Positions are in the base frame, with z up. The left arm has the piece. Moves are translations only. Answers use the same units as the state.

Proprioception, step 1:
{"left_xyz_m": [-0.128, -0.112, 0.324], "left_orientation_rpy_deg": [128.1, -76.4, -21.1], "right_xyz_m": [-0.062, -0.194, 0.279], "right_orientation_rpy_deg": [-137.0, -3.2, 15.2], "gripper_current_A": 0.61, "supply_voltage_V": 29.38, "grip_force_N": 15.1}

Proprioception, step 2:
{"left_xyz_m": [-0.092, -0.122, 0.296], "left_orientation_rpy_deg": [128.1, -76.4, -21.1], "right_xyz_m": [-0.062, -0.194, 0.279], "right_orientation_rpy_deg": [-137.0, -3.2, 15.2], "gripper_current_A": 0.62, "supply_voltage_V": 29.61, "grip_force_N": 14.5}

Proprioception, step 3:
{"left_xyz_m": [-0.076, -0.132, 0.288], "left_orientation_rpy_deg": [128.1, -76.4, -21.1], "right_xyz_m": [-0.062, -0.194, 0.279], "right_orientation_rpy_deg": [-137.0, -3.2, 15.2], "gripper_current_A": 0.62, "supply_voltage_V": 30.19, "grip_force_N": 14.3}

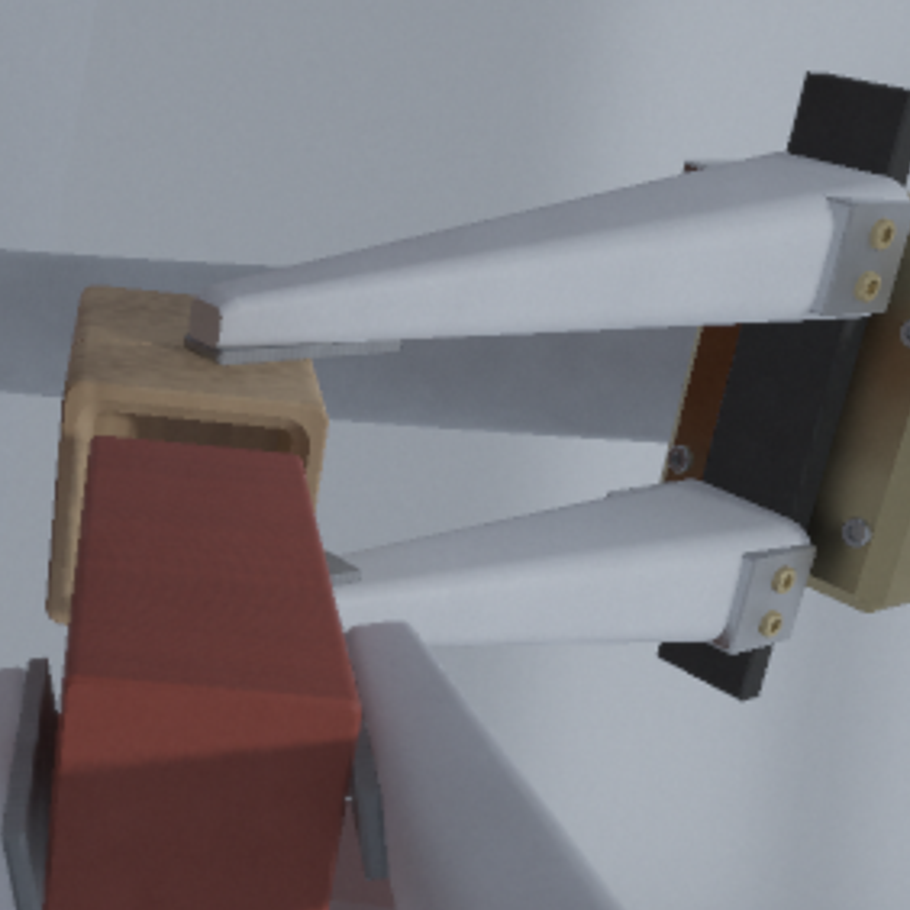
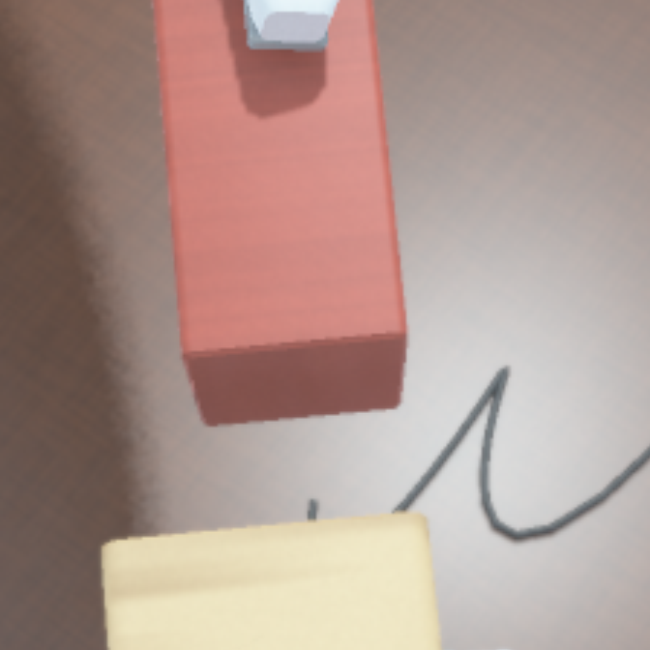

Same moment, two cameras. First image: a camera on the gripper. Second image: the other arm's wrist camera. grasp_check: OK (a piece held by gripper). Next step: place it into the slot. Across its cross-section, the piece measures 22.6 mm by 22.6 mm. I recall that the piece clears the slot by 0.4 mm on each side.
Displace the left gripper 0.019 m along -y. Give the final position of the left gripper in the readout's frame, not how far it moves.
[-0.076, -0.151, 0.288]
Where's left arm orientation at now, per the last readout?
[128.1, -76.4, -21.1]
